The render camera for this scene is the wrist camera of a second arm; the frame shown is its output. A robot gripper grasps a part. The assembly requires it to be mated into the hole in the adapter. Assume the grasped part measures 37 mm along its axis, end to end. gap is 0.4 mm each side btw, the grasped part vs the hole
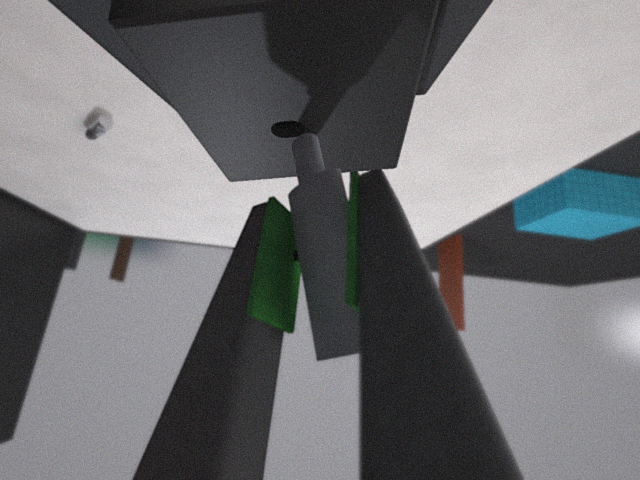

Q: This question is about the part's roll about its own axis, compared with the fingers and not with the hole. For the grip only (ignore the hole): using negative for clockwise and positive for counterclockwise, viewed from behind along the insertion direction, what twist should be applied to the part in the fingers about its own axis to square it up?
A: -9°
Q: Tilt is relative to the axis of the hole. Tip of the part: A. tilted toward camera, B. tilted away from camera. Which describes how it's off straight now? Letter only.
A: B
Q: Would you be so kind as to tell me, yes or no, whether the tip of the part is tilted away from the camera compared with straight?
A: Yes
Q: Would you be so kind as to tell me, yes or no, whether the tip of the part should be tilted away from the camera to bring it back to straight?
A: No
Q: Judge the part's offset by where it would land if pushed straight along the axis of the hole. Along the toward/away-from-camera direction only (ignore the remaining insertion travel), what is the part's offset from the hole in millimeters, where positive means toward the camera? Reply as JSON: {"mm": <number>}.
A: {"mm": -1.9}
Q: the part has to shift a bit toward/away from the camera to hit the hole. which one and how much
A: toward, 1.9 mm
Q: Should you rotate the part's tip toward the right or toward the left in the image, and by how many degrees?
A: Toward the right, 8°
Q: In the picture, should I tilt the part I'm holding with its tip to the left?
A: No
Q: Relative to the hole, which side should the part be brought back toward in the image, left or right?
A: Left
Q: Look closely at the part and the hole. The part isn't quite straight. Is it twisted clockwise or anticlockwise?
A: anticlockwise
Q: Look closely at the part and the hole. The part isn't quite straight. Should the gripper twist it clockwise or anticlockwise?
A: clockwise
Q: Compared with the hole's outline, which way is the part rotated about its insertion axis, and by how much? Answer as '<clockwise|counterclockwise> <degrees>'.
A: counterclockwise 33
